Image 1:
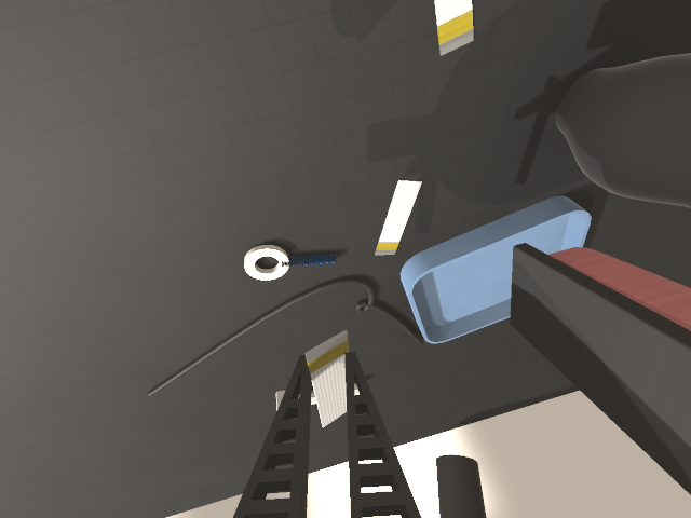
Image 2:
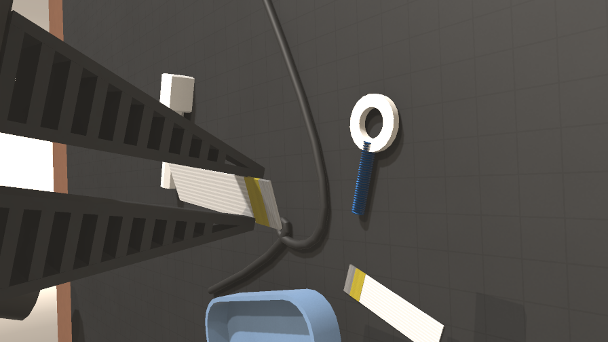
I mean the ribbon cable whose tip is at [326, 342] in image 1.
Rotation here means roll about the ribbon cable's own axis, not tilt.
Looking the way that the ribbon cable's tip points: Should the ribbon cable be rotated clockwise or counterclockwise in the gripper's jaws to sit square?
counterclockwise
